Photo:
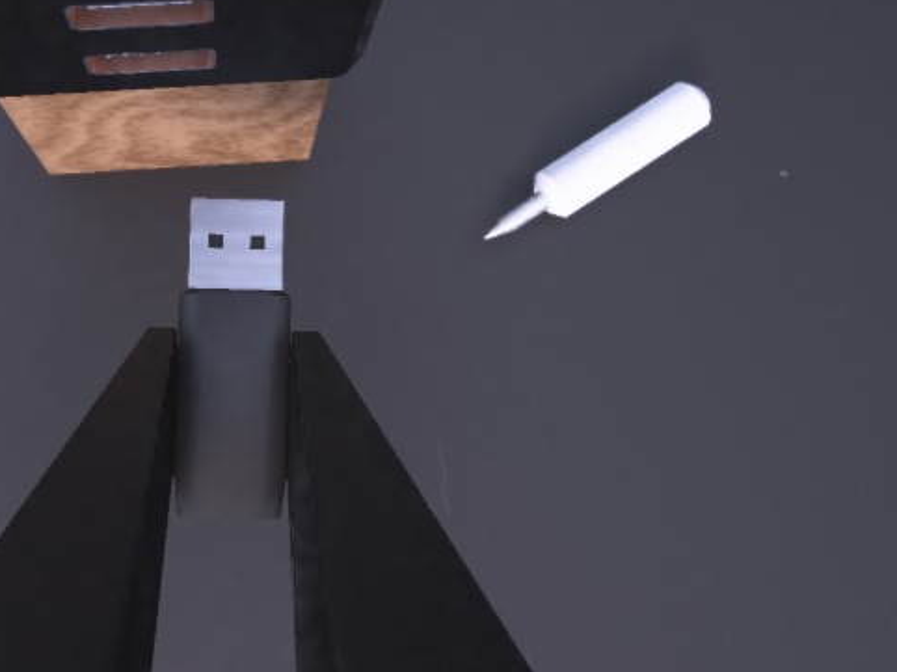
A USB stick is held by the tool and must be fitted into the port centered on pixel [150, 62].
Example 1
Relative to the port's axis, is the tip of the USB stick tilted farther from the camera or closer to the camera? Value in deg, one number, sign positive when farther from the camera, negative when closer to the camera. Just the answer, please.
-1
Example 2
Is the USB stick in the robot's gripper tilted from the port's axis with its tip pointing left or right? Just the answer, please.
right
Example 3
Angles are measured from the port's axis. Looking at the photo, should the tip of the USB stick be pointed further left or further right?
It should be pointed further left.
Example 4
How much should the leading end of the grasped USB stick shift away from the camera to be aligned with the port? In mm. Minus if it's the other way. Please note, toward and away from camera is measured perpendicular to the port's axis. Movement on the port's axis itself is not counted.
-30.4
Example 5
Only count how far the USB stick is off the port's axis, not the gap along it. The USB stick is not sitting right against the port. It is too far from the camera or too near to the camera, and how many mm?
Too far from the camera, by 30.4 mm.
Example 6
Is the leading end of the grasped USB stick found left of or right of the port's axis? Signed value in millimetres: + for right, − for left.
9.1
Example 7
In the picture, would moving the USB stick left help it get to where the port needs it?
Yes
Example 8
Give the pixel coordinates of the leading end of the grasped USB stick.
[237, 201]
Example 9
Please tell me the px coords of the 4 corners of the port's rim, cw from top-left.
[86, 56], [211, 49], [212, 67], [92, 73]
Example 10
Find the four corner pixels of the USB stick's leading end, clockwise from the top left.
[191, 196], [284, 199], [283, 205], [192, 203]
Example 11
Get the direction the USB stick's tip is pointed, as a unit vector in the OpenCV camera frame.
[0.03, -0.98, 0.20]
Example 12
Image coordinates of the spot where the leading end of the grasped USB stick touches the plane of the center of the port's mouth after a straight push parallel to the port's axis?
[233, 136]
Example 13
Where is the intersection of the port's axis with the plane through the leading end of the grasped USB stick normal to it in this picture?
[154, 142]
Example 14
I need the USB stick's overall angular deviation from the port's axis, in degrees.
5 degrees
